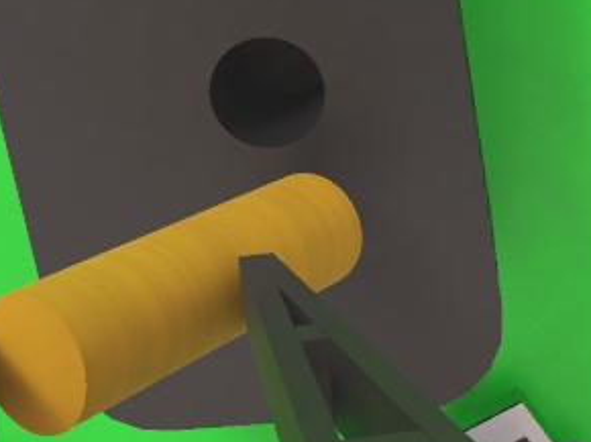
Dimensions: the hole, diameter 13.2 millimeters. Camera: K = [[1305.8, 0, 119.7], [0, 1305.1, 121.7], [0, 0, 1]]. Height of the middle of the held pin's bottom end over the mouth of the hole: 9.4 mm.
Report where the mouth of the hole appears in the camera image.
[266, 93]
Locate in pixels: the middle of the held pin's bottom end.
[311, 229]
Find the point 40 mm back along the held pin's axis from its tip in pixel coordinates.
[65, 347]
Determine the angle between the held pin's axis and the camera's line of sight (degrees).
36.0°
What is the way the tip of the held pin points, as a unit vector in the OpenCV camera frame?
[0.64, -0.20, 0.74]
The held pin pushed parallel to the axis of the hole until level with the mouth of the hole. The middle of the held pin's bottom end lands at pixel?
[317, 197]
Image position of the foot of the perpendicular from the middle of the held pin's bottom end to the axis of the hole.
[256, 118]
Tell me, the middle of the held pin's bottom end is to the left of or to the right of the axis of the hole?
Right
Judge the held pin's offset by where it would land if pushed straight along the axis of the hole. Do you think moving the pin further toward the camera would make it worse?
No
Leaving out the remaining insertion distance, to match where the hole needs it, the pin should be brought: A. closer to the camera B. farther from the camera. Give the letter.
A
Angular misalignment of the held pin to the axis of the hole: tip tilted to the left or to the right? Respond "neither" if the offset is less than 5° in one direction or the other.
Right
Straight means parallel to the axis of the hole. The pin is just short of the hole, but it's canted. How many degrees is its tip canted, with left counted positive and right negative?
-27.0°
